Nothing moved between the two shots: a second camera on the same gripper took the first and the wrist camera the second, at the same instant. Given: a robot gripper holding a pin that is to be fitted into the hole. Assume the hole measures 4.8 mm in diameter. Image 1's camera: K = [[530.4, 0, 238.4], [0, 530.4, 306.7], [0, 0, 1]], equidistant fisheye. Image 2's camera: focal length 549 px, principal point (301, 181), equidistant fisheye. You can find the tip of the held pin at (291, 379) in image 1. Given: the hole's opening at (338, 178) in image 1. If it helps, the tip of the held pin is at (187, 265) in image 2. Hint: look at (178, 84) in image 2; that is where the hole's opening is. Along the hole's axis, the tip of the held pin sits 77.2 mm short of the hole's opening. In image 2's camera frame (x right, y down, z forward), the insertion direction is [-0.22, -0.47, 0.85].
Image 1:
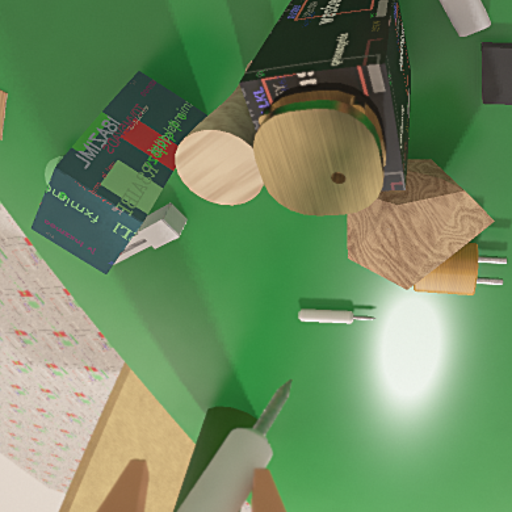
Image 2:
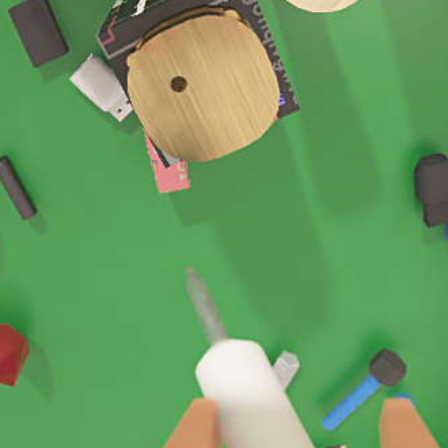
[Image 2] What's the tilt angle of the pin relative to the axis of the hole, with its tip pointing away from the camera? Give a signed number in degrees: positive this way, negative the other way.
-8.9

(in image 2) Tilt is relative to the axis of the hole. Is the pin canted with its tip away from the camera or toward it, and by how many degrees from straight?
Tip toward the camera, 8.9°

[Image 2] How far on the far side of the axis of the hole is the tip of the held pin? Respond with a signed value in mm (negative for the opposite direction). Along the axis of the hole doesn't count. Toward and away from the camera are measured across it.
4

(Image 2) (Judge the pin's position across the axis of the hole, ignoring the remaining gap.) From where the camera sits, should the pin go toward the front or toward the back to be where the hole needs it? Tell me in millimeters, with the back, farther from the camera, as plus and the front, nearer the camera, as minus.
-4 mm

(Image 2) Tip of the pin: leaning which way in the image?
Left

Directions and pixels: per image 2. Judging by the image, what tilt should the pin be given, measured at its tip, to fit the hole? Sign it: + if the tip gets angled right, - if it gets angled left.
13.2°
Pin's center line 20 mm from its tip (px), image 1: (249, 447)
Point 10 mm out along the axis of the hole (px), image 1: (333, 197)
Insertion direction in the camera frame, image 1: [0.27, -0.76, 0.59]
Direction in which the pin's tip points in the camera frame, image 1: [0.47, -0.58, 0.66]
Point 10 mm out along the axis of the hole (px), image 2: (179, 96)
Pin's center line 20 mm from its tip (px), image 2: (231, 368)
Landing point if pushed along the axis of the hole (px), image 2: (177, 96)
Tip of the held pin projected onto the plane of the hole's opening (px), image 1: (341, 169)

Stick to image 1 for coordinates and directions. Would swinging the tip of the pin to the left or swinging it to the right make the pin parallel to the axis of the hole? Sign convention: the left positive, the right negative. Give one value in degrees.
13.0
